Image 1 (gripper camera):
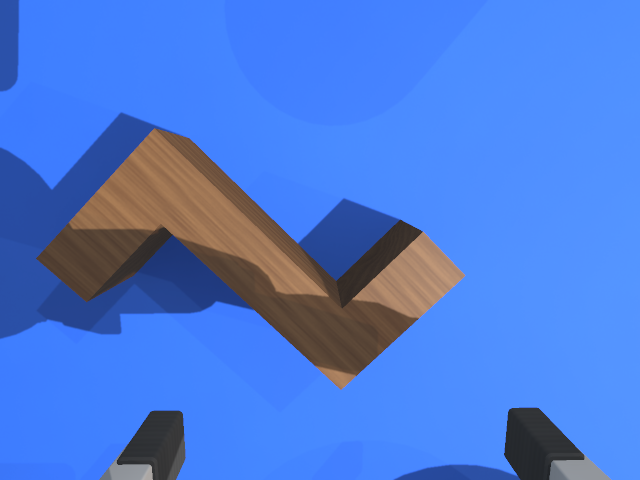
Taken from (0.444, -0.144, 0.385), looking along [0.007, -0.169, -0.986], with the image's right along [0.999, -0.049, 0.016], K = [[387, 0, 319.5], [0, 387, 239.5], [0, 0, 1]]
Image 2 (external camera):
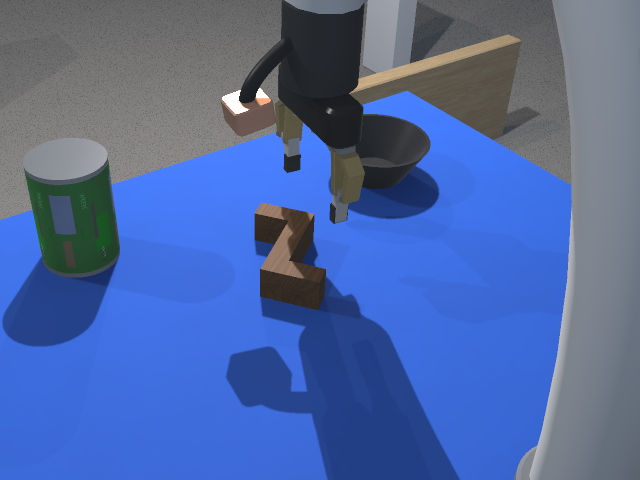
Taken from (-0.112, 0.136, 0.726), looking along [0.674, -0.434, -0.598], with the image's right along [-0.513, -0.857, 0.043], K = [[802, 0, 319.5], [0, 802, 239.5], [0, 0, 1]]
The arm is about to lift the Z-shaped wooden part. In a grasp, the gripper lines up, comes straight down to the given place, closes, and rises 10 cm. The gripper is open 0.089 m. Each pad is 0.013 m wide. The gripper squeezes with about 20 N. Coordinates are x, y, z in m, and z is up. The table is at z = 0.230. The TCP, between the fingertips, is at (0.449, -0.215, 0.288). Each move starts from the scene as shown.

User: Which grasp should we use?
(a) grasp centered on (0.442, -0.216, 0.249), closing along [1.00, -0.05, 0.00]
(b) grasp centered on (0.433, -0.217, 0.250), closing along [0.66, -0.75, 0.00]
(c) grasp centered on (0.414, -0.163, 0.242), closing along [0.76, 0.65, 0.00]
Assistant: (c)

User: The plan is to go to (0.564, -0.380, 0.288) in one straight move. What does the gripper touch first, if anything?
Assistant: Nothing

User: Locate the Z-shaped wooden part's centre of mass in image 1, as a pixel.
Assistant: (260, 256)

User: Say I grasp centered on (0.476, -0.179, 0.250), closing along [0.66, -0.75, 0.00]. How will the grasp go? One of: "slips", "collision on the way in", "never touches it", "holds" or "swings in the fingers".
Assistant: holds

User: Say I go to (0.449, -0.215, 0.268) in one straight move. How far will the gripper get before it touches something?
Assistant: All the way

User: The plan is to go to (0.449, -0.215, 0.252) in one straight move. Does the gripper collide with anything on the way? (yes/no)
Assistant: no

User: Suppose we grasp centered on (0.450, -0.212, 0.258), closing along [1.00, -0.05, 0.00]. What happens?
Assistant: It slips out as the fingers close.

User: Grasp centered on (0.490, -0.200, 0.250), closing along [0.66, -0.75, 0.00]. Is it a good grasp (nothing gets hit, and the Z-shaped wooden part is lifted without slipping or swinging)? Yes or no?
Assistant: Yes

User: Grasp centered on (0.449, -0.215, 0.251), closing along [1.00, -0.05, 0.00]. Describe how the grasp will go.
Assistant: It slips out as the fingers close.

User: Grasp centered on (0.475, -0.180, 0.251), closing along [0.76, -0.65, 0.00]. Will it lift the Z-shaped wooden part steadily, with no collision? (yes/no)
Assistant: yes

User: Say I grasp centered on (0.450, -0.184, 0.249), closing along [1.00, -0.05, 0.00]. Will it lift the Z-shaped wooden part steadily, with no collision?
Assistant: No.

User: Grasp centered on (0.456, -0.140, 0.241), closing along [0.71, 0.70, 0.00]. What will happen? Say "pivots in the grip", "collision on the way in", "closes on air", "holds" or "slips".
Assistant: collision on the way in
